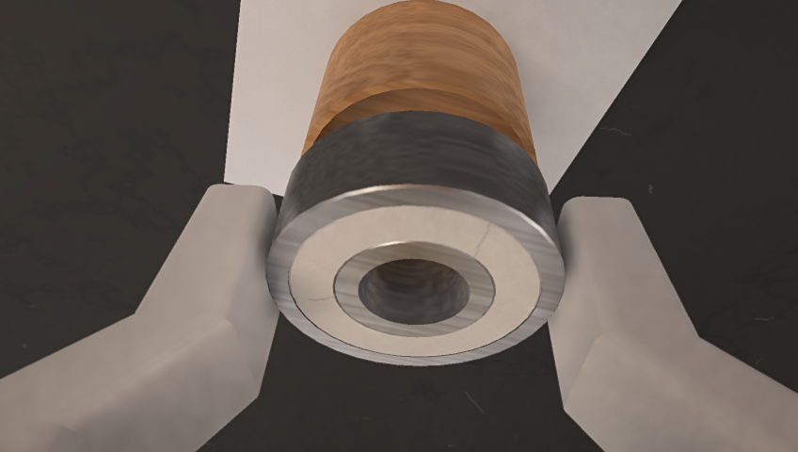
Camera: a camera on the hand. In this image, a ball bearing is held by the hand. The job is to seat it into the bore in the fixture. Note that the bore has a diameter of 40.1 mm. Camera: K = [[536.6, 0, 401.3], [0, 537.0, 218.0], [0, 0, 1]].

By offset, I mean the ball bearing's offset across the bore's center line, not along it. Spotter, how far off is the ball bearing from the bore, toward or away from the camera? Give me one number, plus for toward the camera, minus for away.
+6.8 mm

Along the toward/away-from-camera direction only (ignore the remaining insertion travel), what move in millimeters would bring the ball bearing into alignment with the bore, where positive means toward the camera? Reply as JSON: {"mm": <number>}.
{"mm": -6.8}

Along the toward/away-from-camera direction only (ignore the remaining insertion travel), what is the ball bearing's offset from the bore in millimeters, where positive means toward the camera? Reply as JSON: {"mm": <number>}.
{"mm": 6.8}

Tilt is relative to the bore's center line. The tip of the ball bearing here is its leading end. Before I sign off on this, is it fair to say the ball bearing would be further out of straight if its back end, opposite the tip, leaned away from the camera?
Yes

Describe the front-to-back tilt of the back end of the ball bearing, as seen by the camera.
Leaning away from the camera

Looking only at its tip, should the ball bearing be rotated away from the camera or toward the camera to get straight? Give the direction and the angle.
Away from the camera, 2°
